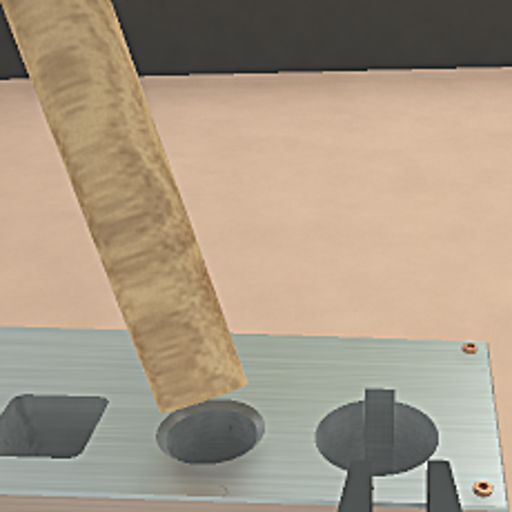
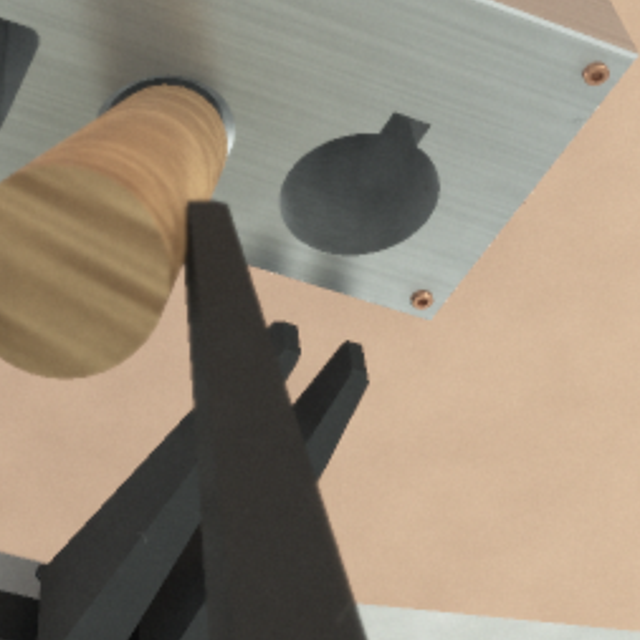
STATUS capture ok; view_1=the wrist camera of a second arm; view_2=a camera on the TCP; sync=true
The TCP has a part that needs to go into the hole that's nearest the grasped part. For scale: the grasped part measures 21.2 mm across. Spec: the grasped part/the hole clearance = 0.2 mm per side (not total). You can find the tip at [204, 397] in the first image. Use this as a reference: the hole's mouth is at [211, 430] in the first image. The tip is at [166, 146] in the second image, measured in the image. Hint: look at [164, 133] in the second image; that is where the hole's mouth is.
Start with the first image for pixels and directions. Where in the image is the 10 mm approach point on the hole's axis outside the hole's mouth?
[205, 395]
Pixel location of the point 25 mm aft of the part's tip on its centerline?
[165, 293]
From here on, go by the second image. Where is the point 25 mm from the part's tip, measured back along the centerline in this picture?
[150, 164]
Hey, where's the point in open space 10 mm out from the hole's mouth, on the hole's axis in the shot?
[166, 168]
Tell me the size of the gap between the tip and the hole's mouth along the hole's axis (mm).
7.5
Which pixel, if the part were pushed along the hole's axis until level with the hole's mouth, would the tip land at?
[164, 120]
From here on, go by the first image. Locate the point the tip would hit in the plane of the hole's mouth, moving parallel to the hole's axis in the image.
[208, 423]
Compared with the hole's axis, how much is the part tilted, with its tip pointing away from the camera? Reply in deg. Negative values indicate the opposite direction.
-30
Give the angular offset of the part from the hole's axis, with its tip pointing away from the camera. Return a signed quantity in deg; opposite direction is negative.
-30
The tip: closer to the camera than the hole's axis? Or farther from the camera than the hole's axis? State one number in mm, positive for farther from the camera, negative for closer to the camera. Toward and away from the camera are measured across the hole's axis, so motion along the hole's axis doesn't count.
+2.9
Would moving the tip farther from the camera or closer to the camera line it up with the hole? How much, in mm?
2.9 mm closer
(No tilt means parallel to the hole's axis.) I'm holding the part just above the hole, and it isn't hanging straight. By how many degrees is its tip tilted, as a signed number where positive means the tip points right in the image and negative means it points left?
11°
